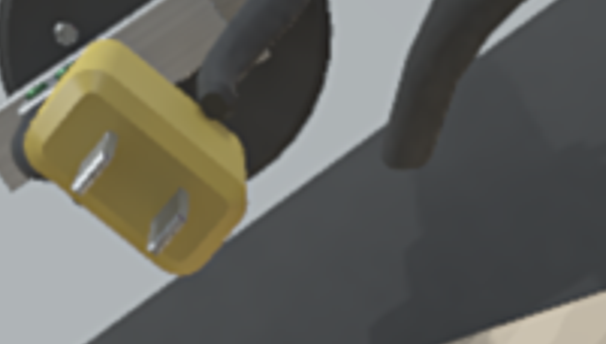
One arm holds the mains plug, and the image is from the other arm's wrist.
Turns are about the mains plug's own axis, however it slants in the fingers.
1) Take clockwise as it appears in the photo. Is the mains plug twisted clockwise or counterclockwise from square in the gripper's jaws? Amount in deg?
Counterclockwise, 17 deg
